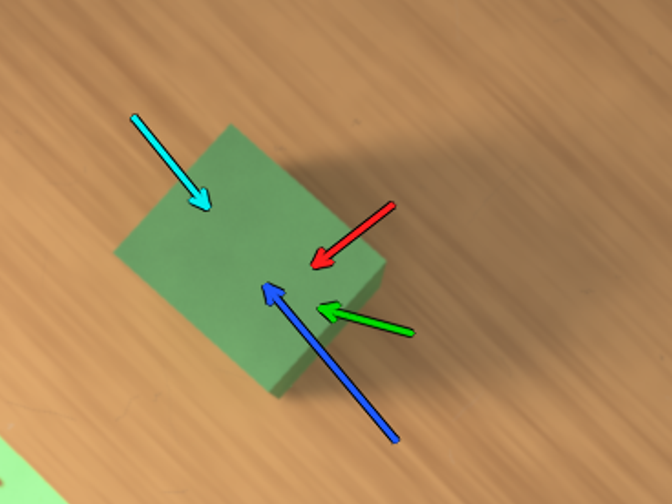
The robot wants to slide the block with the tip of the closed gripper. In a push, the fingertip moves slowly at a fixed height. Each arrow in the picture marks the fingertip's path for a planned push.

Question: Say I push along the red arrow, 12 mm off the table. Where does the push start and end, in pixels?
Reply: From (392, 205) to (314, 265)

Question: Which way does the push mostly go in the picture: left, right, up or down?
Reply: left

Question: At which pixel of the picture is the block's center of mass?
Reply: (256, 271)

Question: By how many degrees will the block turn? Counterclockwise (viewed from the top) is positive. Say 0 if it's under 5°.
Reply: -17
